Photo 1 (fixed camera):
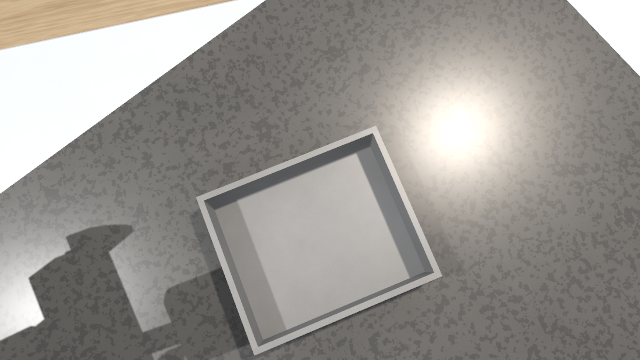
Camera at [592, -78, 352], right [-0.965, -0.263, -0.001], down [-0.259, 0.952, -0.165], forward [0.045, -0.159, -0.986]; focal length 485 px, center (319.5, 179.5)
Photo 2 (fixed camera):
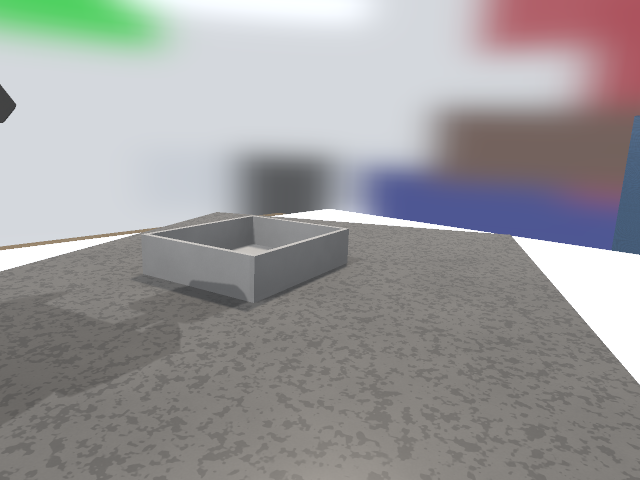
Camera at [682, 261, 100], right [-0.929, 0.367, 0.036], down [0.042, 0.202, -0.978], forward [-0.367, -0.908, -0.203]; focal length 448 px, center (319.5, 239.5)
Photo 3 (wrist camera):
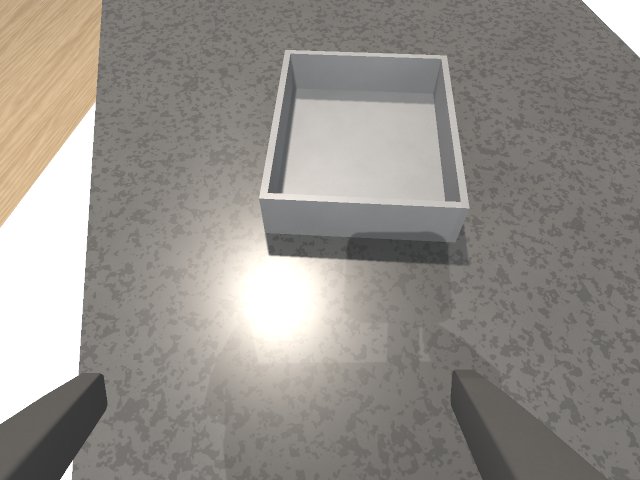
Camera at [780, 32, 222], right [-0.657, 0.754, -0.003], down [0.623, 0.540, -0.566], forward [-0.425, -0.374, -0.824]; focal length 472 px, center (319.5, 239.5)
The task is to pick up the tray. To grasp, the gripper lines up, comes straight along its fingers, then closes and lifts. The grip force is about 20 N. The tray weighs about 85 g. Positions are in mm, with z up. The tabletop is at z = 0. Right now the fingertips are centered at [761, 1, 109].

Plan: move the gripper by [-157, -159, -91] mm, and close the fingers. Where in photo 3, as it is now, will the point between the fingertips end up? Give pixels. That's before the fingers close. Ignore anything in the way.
[280, 95]

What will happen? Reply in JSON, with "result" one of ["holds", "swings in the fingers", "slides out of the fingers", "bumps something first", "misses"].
{"result": "holds"}
